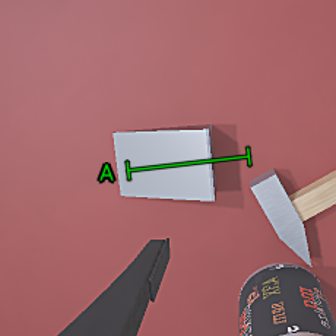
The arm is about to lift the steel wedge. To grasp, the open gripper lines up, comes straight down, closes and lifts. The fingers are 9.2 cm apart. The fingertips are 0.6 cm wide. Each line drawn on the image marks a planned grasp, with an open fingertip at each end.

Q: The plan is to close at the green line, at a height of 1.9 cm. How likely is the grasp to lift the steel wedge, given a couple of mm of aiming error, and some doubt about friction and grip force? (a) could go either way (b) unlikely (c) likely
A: b
